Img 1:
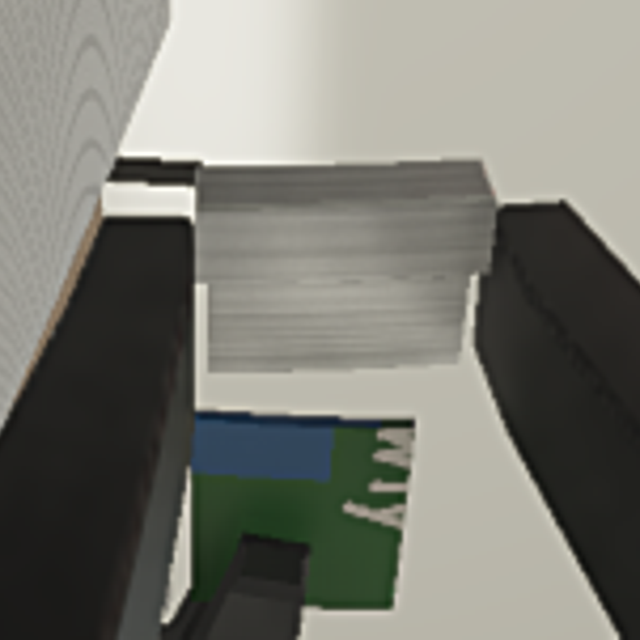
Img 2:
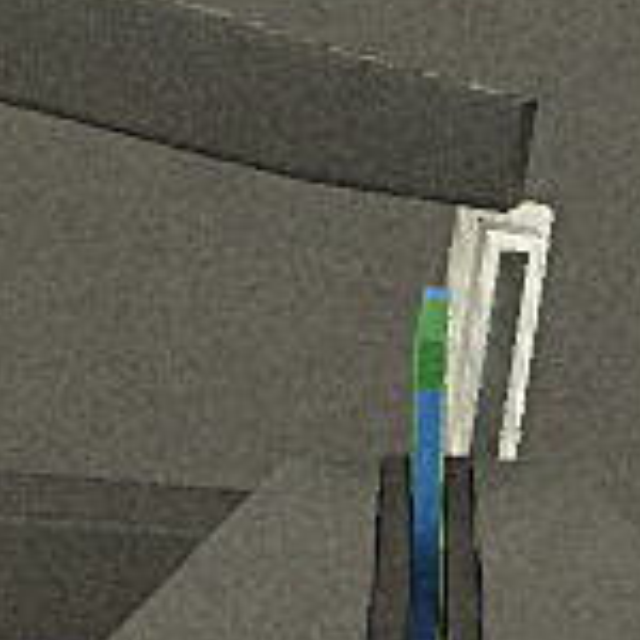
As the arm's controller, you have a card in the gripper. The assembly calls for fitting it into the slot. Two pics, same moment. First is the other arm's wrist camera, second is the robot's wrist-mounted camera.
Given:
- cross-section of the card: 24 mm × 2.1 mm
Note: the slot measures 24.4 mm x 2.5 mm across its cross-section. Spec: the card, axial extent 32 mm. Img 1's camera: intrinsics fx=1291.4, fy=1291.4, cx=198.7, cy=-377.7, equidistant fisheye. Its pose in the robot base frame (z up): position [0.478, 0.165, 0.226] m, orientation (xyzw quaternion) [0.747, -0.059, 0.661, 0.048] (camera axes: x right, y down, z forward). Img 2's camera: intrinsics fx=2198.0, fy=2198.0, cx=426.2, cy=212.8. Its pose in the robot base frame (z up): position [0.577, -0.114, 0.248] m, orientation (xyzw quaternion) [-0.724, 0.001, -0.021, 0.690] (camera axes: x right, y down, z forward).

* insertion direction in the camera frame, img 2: [-0.03, -0.07, 1.00]
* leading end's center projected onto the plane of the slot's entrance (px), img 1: [305, 387]
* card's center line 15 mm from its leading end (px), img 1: [298, 512]
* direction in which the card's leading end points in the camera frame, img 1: [0.00, -0.99, -0.10]
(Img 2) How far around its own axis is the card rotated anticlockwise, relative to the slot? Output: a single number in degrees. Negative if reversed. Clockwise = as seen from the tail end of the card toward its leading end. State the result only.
7.0
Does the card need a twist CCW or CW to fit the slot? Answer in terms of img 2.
It needs a 7.0° twist CW.
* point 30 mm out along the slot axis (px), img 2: [518, 461]
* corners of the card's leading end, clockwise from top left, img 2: [424, 288], [450, 288], [441, 582], [415, 581]
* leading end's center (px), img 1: [303, 419]
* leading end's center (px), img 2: [432, 436]
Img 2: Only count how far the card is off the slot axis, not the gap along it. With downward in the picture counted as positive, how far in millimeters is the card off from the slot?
+2.6 mm
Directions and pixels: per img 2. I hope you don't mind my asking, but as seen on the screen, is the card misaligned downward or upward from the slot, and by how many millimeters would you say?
Downward, 2.6 mm
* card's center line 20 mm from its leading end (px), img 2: [428, 482]
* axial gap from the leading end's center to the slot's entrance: 5.1 mm
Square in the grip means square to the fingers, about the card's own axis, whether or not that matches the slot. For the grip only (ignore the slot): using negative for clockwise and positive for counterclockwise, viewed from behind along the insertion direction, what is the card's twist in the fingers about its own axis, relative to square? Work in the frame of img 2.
-1.7°
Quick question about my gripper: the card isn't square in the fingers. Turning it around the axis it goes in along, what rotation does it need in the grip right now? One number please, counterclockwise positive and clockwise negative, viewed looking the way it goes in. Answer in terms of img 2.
1.7°
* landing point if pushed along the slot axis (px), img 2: [430, 425]
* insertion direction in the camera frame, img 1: [0.00, -0.99, -0.15]
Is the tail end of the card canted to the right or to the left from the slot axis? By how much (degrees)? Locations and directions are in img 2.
2.7° left
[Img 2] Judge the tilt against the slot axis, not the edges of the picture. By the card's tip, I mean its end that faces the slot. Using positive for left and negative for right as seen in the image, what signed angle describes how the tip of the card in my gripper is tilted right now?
-2.7°
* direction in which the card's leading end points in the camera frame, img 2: [0.02, -0.07, 1.00]
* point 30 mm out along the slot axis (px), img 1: [319, 531]
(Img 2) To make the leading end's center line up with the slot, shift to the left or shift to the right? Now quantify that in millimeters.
5.1 mm right
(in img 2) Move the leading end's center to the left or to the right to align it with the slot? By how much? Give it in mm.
5.1 mm right
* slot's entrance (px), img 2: [492, 394]
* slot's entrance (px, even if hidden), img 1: [332, 358]
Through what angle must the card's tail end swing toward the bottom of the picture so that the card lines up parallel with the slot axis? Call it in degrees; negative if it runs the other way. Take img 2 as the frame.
0.4
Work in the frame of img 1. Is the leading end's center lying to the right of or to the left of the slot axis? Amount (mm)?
2.7 mm left
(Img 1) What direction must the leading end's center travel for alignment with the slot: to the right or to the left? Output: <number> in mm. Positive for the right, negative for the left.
2.7
